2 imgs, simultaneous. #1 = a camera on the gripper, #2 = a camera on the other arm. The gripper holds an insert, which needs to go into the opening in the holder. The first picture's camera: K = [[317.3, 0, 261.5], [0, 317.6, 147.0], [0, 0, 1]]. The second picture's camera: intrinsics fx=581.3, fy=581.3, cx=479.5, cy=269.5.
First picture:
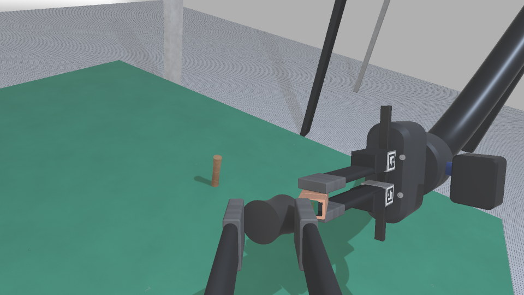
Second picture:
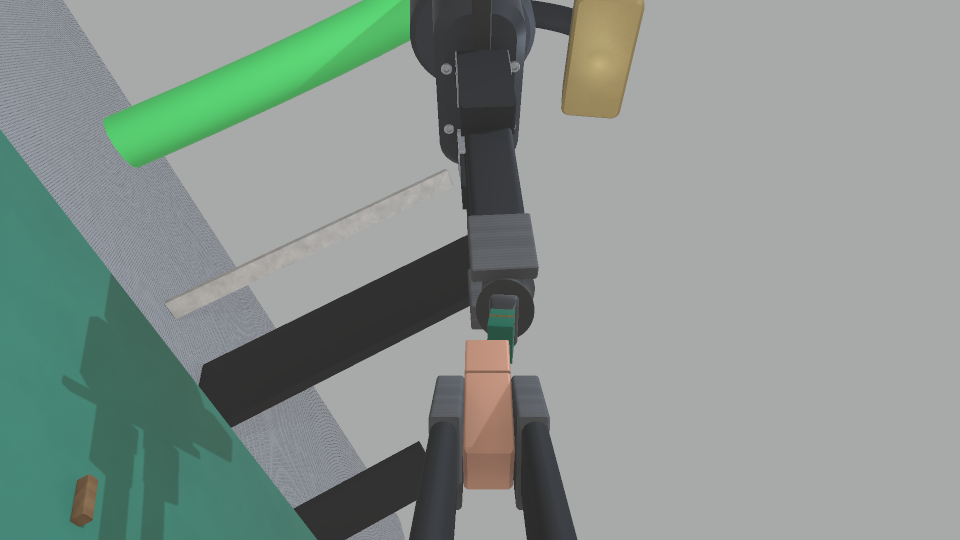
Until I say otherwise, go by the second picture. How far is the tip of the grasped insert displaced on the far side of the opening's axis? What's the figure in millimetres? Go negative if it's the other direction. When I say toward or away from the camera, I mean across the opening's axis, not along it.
1

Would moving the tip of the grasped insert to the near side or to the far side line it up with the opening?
near side

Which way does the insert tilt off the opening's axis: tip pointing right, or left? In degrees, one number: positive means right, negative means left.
-4.8

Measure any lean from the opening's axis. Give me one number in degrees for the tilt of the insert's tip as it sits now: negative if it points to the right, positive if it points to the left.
+4.8°

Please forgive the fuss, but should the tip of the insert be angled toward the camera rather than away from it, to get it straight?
No

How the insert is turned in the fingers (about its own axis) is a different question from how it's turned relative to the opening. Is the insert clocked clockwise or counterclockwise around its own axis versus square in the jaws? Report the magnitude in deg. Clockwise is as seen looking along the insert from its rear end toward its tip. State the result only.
3.4° clockwise

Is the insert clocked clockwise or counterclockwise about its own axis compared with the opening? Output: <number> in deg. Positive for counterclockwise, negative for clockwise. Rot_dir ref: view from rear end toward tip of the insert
0.0

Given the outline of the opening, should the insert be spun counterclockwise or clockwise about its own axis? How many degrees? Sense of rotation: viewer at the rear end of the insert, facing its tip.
0.0°
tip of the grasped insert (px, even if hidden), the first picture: (308, 205)
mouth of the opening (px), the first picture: (311, 208)
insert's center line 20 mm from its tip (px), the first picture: (291, 211)
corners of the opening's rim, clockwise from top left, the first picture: (300, 200), (322, 202), (322, 216), (299, 214)
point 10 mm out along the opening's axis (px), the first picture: (309, 213)
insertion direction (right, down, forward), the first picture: [0.26, -0.12, 0.96]
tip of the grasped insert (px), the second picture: (499, 345)
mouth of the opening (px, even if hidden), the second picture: (487, 360)
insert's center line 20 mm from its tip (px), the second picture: (503, 318)
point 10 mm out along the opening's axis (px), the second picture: (486, 335)
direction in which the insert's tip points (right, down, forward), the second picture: [-0.10, 0.30, -0.95]
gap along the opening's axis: 7 mm
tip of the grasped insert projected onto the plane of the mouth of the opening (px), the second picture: (500, 362)
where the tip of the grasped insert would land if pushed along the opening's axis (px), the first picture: (310, 202)
